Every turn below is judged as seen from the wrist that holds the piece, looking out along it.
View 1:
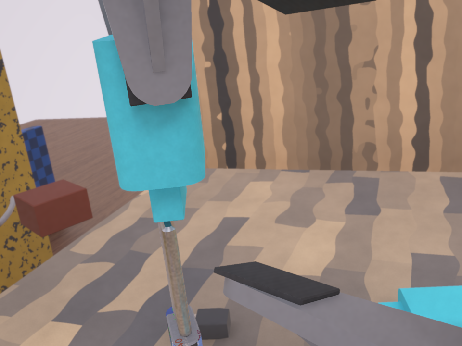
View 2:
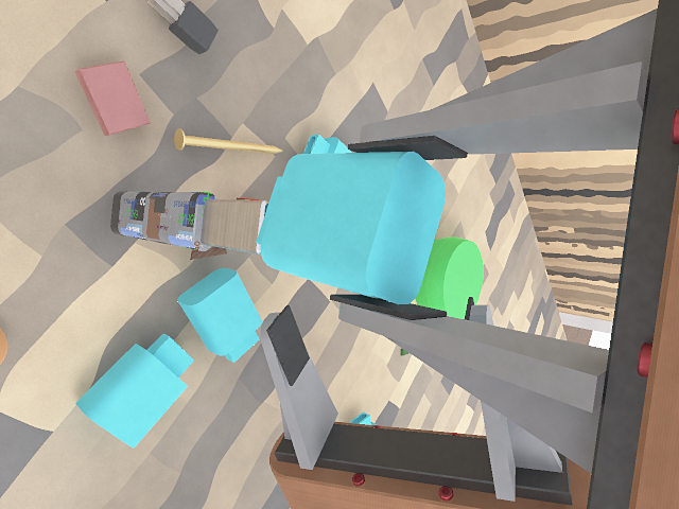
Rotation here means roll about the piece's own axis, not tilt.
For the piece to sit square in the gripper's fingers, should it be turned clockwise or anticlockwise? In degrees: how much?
anticlockwise, 13°
